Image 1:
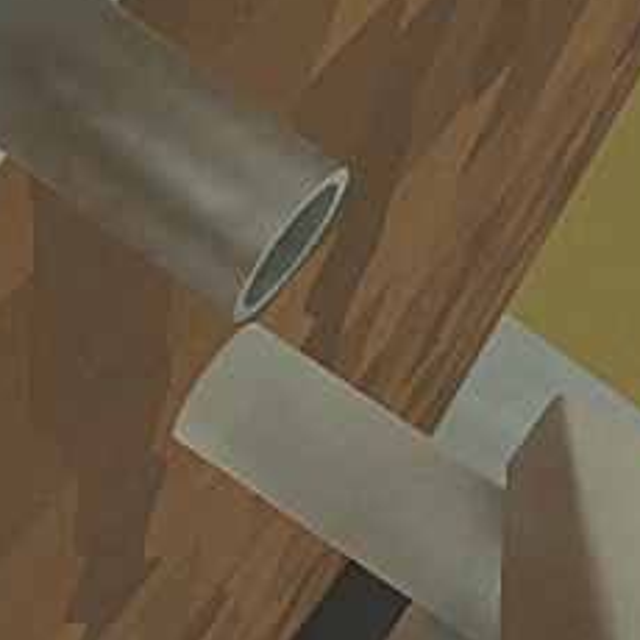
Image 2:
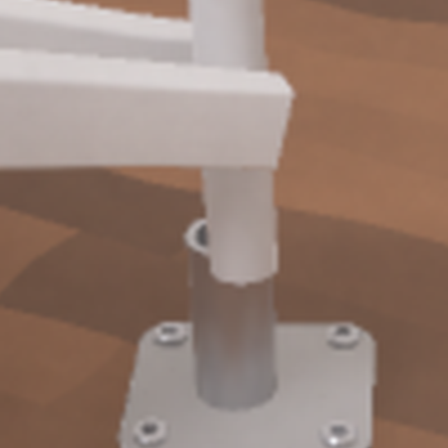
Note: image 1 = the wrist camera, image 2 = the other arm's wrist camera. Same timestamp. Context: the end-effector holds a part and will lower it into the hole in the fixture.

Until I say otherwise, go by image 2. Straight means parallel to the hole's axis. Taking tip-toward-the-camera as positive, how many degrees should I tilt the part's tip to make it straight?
-3 degrees

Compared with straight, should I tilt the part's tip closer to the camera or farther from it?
Farther from the camera.

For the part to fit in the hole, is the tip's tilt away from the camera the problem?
No

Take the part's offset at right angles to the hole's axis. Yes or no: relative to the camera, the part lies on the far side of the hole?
No

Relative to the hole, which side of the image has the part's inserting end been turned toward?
Right

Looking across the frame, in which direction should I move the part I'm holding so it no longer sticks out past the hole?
To the left.
